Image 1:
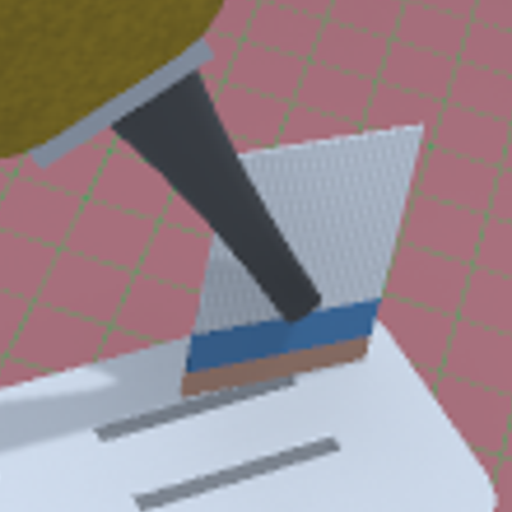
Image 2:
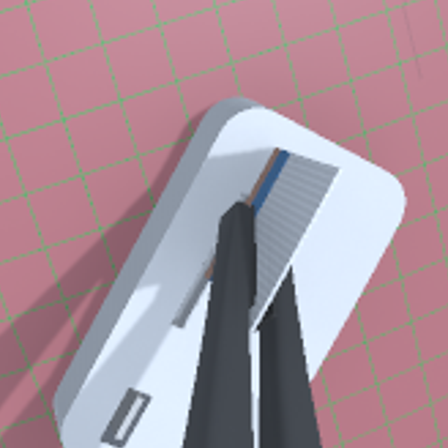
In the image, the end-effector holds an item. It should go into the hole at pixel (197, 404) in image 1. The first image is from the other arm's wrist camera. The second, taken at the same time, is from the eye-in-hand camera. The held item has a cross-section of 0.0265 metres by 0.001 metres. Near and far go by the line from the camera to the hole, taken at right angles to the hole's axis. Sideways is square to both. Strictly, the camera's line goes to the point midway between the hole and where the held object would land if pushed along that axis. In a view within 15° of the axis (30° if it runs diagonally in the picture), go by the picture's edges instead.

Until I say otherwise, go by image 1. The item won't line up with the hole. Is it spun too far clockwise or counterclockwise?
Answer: It's spun 2° too far clockwise.
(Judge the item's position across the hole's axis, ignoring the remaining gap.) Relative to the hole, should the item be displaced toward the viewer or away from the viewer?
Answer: Toward the viewer
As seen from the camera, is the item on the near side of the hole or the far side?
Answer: far
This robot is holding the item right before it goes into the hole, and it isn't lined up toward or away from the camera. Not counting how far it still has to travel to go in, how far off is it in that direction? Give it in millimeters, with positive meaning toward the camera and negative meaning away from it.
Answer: -6.7 mm
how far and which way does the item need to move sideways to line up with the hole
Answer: 8.5 mm left
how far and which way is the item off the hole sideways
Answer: 8.5 mm right
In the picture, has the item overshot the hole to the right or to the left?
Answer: It has overshot to the right.
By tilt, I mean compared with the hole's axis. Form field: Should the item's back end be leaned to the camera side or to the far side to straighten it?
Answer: The back end should be leaned 8° to the camera side.
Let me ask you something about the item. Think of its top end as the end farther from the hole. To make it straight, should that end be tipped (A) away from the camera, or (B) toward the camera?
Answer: B
